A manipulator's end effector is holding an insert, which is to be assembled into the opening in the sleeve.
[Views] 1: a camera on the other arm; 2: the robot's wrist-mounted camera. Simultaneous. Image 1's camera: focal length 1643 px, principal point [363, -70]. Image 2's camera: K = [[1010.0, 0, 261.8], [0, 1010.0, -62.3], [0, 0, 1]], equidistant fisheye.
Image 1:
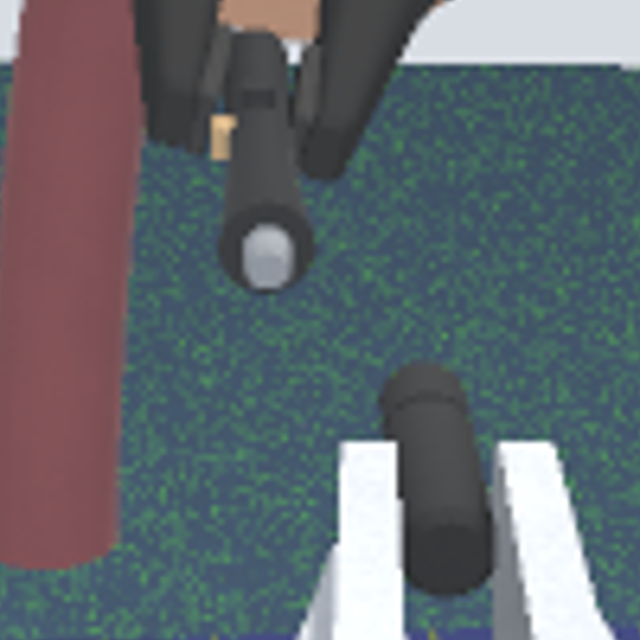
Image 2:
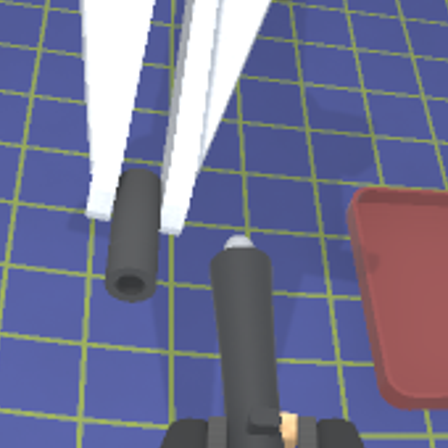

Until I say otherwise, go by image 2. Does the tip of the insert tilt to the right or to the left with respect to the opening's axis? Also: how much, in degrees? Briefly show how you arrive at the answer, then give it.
Tip at [238, 243]
30 mm back along its center line: [252, 409]
If it were straight, that would be at [243, 410]
The difference has a component of 9.2 px to the right
At about 8.05 px/mm, that's 9.2 / 8.05 = 1.1 mm
Its rear end leans asin(1.1 / 30) = 2° that way, so its tip points to the left
Answer: Left, 2°

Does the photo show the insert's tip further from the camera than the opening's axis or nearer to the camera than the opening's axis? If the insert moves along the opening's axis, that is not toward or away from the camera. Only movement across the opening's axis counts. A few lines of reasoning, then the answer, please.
Image 2: tip at [238, 243], opening at [130, 285]
Image 1: tip at [268, 271], opening at [422, 400]
Let g be the gap along the axis, d the offset away from image 2's camera, and s the offset to the right in image 2
s ≈ 15.9 mm
In image 2 it looks -7.5 mm out along the axis: 0.74 g + 0.67 d - 0.05 s = -7.5
In image 1 it looks 13.2 mm out along the axis: 0.49 g - 0.82 d + 0.29 s = 13.2
Solving: g = 0.3 mm, d = -10.3 mm
Answer: Nearer
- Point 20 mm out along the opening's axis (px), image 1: [405, 302]
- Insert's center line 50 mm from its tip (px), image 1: [254, 86]
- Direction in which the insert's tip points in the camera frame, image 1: [0.09, 0.24, -0.97]
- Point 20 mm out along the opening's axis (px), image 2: [121, 389]
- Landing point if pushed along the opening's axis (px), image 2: [238, 242]
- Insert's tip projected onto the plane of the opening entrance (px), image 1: [268, 272]

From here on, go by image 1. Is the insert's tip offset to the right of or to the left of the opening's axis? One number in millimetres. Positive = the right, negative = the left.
-12.7

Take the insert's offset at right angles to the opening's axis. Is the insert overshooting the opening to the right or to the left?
left
